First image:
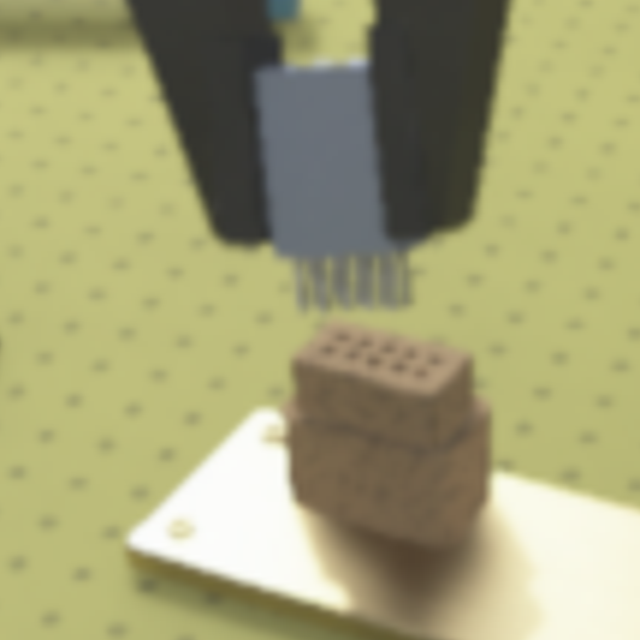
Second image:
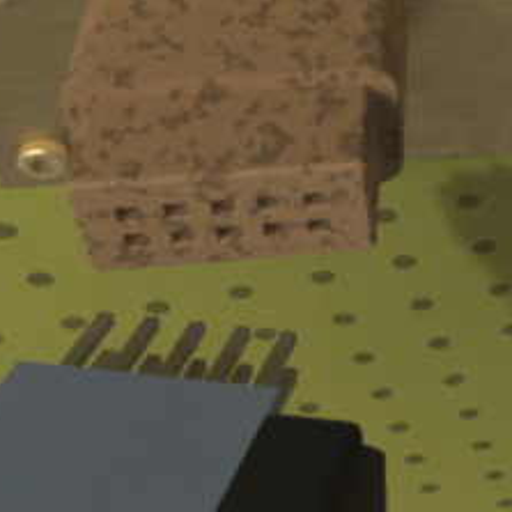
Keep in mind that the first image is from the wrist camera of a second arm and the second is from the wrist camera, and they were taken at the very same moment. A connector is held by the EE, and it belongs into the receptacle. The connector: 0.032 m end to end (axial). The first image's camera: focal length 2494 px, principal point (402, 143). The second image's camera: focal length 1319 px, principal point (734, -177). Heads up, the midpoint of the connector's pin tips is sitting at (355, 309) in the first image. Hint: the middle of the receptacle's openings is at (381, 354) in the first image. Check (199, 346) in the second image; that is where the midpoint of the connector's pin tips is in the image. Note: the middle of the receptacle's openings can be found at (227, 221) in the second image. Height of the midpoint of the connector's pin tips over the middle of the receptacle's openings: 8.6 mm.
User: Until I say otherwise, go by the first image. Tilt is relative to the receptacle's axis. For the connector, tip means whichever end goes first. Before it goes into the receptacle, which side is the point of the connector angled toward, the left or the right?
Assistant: It's angled toward the right.

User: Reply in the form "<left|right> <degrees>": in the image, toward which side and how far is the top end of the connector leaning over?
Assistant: left 2

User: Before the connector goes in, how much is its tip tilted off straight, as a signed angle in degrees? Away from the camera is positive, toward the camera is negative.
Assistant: -24°

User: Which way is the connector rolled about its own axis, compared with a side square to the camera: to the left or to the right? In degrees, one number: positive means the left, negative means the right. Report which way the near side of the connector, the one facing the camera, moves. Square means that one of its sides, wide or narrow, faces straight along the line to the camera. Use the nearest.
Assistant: 32

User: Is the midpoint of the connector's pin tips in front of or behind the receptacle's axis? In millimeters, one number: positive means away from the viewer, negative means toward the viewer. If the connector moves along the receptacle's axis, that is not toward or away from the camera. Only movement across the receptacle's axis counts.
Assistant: -2.2

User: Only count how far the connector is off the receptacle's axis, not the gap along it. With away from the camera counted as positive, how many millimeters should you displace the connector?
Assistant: 2.2 mm

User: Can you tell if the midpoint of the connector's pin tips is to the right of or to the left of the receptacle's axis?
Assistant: Left
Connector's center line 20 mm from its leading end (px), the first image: (340, 156)
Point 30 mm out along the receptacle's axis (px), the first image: (369, 154)
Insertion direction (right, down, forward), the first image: [0.05, 0.89, 0.46]
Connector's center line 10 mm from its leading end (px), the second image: (135, 446)
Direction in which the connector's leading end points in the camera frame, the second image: [0.06, -0.32, 0.95]
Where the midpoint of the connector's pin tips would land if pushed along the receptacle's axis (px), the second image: (214, 247)
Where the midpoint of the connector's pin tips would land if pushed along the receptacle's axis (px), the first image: (359, 365)

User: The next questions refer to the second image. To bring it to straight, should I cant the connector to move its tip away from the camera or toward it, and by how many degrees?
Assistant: Tip toward the camera, 17°

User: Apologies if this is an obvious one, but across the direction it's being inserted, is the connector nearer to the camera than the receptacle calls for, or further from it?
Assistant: further

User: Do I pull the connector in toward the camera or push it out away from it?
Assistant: Pull it in toward the camera, 3.6 mm.
